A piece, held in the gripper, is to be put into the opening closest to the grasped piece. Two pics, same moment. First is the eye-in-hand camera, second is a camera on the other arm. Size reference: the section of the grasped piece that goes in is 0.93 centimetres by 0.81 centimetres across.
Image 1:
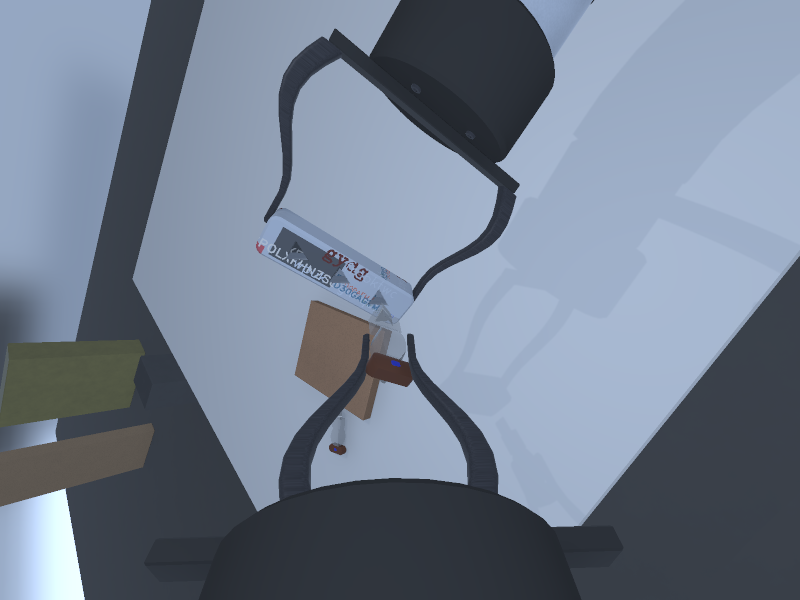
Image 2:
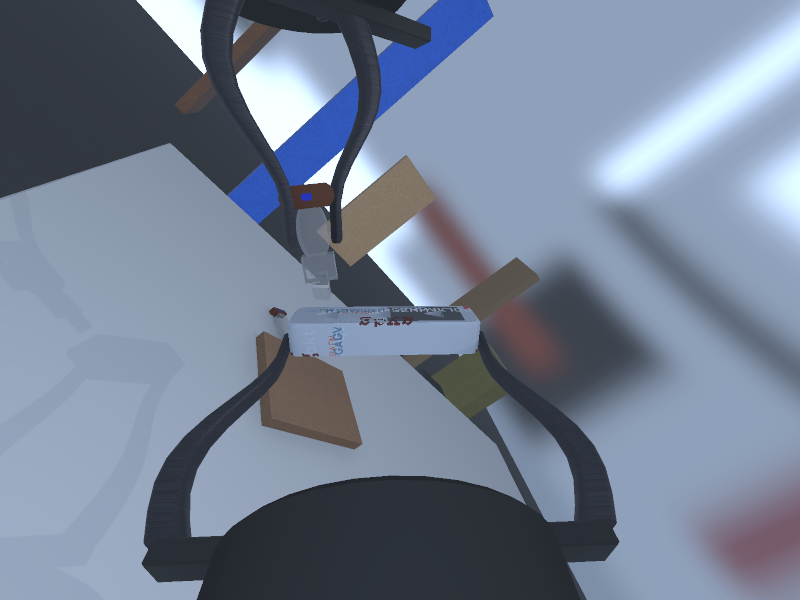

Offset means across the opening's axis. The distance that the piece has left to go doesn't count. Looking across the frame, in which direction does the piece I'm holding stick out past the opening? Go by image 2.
To the left.

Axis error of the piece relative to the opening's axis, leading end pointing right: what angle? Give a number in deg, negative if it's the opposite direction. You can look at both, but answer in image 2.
6

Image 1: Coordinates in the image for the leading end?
(382, 309)

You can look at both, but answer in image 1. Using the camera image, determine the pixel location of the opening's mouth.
(378, 300)

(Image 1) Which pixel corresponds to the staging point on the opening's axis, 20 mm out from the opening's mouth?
(378, 319)

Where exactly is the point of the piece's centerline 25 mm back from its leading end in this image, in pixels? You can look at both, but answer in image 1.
(386, 338)

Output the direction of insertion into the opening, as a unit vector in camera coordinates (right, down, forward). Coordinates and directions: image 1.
[-0.05, -0.51, 0.86]

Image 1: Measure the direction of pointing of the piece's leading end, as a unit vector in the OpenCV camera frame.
[-0.13, -0.56, 0.82]

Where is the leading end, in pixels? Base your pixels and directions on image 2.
(325, 298)

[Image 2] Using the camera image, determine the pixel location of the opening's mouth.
(331, 313)

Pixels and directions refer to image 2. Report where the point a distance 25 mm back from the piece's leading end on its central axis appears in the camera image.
(316, 245)

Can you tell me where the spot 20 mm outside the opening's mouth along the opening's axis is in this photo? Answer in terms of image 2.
(328, 274)

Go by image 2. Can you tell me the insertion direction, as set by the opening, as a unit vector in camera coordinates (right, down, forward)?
[-0.01, 0.94, 0.33]

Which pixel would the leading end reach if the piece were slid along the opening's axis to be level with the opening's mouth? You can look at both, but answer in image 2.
(326, 314)

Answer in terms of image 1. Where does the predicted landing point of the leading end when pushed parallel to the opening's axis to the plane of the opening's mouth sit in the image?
(381, 301)
